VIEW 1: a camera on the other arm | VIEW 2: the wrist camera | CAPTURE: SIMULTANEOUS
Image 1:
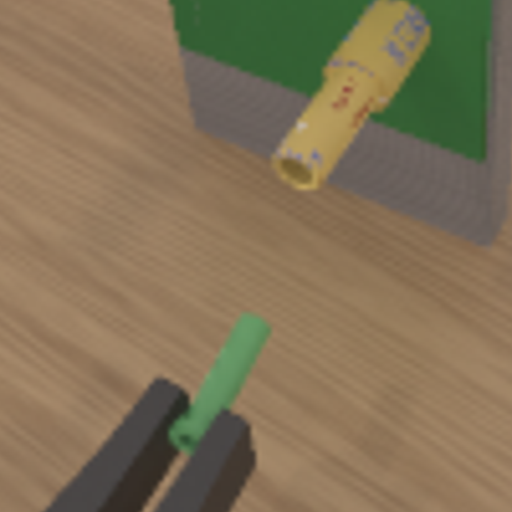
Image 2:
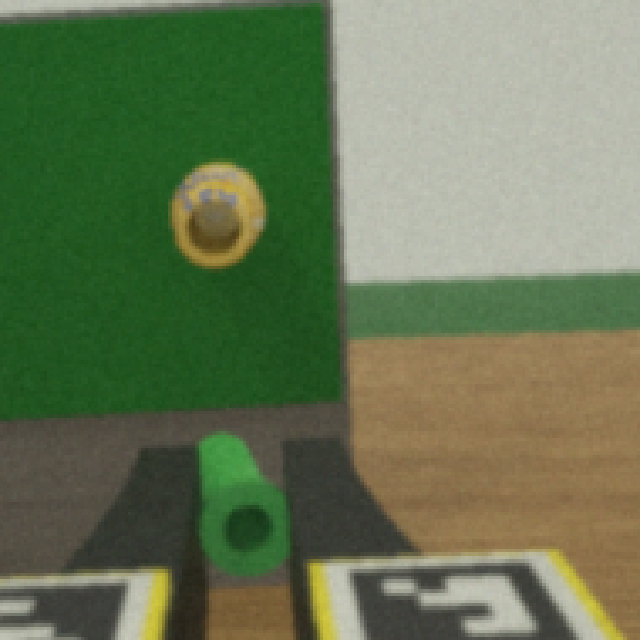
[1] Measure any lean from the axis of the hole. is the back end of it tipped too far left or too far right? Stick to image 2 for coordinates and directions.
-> right
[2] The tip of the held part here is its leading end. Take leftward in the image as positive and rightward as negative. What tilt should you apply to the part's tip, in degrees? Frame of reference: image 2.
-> -6.3°
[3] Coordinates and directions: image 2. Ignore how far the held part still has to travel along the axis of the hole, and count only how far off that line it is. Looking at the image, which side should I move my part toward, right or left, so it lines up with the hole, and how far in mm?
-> Left, 1 mm
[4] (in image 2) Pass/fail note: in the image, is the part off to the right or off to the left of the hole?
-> Off to the right
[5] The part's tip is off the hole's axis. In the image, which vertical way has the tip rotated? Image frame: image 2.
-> Down
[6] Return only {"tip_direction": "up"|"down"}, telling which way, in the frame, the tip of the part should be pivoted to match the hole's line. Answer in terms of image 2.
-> {"tip_direction": "up"}
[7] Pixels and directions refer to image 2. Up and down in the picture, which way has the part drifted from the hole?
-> Down
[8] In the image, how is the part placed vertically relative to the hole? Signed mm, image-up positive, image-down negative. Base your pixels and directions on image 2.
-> -27 mm
